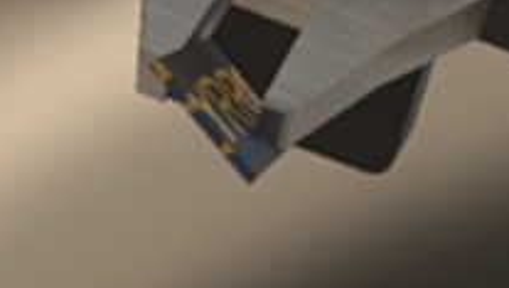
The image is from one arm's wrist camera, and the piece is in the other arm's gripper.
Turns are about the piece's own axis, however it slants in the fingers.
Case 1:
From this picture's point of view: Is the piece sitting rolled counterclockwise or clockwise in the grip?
clockwise

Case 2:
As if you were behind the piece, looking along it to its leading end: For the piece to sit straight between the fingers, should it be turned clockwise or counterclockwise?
clockwise

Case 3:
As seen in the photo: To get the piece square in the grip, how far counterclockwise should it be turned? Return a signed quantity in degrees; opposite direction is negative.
29

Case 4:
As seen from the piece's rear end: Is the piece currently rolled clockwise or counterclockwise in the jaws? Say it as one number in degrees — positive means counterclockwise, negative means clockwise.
29
